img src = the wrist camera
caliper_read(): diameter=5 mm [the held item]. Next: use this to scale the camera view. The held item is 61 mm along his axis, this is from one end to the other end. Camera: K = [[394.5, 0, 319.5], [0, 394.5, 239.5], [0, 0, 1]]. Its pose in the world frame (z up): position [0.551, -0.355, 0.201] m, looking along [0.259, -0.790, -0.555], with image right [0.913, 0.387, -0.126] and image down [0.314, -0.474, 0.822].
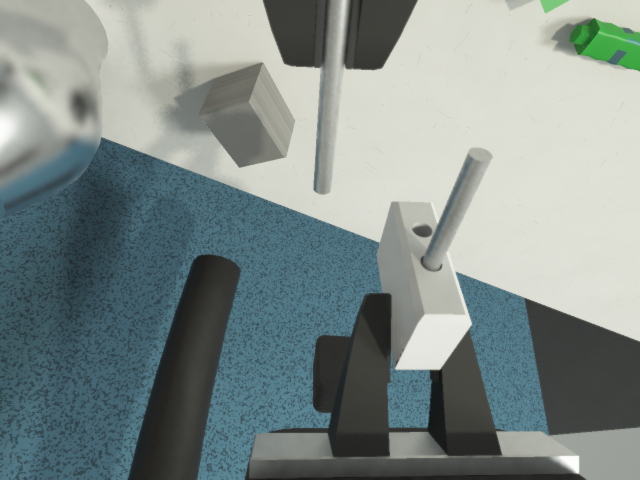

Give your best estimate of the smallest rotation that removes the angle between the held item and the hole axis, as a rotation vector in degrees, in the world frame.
[-1, 0, -1]

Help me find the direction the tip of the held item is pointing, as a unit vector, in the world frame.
[0.35, -0.93, 0.13]

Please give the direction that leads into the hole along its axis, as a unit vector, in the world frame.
[0.33, -0.93, 0.15]

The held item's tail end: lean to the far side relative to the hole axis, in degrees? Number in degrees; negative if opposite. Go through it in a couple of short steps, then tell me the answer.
If it were straight, the held item would be seen about 50° from end-on
It's seen about 49° from end-on
Its tail end leans 50 - 49 = 1° to the near side, so its tip points to the far side
=> -1

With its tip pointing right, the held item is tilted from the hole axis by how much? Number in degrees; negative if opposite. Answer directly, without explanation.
+1

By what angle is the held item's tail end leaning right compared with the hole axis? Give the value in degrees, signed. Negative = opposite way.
-1

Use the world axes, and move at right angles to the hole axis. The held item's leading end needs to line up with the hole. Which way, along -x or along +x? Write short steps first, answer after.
Move right ≈ 30.6 mm, along [0.93, 0.35, 0.13]
Move to the far side ≈ 4.7 mm, along [0.18, -0.09, -0.98]
x: 30.6 × 0.93 + 4.7 × 0.18 = 29.3 mm
=> +x
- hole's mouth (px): (422, 229)
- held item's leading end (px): (322, 188)
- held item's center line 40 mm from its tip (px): (334, 39)
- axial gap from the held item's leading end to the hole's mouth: 11.2 mm
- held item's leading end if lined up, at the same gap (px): (432, 202)
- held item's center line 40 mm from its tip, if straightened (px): (337, 38)
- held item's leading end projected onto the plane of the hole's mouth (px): (319, 217)
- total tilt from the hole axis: 1 degree
